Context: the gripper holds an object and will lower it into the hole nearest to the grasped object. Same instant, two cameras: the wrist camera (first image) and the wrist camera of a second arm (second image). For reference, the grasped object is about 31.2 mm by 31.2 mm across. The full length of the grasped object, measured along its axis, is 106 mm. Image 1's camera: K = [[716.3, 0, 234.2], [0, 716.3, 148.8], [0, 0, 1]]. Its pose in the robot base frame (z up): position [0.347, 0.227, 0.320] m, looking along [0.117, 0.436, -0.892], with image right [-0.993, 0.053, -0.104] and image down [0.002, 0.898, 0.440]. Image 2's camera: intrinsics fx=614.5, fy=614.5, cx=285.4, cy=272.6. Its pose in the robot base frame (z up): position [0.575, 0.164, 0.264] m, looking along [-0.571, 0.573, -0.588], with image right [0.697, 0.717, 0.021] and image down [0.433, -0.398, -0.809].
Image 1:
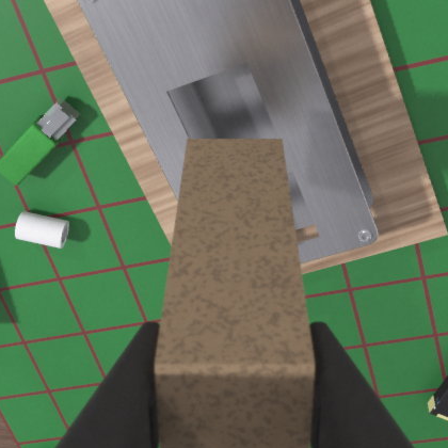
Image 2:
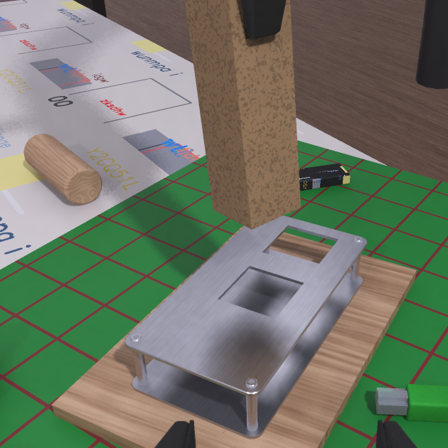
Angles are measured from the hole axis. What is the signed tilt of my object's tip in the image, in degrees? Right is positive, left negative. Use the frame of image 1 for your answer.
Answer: -6°
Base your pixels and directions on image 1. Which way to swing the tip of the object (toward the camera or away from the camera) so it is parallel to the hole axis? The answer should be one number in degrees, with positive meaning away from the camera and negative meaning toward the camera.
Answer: -2
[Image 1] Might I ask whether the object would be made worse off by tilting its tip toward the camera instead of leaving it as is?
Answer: No
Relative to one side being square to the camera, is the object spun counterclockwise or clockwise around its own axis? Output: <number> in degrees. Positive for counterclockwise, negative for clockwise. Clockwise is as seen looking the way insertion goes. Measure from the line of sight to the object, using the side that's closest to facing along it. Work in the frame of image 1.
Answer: 0
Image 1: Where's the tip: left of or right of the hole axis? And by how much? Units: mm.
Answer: right, 10 mm
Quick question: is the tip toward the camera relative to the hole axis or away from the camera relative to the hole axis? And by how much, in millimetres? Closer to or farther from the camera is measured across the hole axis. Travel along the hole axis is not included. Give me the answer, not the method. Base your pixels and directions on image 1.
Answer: away, 2 mm
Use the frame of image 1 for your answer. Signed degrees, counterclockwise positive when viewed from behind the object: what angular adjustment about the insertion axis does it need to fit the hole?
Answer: +22
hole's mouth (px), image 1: [223, 115]
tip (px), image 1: [234, 180]
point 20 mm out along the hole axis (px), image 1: [216, 137]
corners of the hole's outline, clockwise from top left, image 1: [166, 91], [246, 62], [278, 139], [201, 164]
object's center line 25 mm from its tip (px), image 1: [234, 219]
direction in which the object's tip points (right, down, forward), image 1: [0.00, -0.43, 0.90]
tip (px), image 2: [256, 208]
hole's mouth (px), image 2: [261, 290]
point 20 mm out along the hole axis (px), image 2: [261, 259]
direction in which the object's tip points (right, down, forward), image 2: [0.06, 0.85, 0.53]
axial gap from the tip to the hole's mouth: 44 mm
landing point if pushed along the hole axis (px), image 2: [257, 279]
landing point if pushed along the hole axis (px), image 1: [246, 127]
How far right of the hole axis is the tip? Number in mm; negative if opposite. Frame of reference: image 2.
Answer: -2
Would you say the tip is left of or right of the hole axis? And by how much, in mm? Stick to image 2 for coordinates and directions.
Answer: left, 2 mm
